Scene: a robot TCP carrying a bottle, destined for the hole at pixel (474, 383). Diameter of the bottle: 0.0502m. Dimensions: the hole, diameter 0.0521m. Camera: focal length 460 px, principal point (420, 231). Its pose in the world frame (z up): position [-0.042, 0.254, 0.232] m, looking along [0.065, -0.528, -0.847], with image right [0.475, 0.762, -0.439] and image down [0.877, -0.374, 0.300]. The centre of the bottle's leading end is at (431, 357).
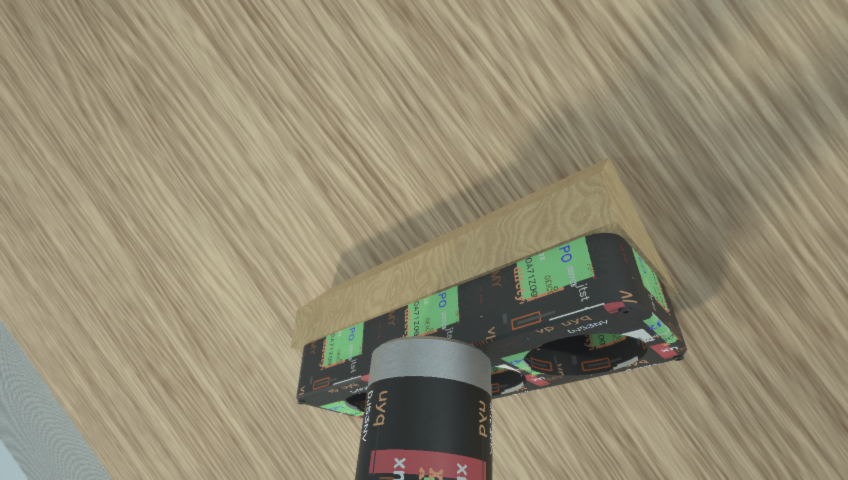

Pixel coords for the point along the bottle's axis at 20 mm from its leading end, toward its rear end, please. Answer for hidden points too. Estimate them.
(428, 405)
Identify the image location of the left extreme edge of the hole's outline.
(423, 384)
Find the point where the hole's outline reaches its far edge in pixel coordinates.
(473, 397)
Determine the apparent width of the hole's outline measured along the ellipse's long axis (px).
103
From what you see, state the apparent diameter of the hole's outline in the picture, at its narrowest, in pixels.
31
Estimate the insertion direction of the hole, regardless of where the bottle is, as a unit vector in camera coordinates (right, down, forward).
[0.00, -0.82, 0.57]
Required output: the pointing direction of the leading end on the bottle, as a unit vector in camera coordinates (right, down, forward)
[0.08, -0.82, 0.57]
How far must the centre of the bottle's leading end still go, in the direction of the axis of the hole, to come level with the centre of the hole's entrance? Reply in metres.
0.0020 m
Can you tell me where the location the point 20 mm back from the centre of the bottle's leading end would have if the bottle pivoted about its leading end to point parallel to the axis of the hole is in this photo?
(432, 405)
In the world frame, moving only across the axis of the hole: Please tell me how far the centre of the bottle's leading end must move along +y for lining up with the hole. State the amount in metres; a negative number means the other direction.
-0.0107
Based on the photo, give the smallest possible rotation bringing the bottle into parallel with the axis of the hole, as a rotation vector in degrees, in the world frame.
[-2, 3, 2]
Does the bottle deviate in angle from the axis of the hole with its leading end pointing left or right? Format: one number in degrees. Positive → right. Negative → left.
4
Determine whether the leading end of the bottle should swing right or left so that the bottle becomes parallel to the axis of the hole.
Left
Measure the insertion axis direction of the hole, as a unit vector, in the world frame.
[-0.68, 0.00, -0.73]
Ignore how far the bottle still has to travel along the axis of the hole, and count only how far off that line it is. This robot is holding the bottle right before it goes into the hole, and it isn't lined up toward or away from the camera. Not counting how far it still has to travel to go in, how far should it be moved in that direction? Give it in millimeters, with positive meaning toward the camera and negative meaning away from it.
-44.8 mm
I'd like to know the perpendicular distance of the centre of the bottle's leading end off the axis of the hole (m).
0.0487
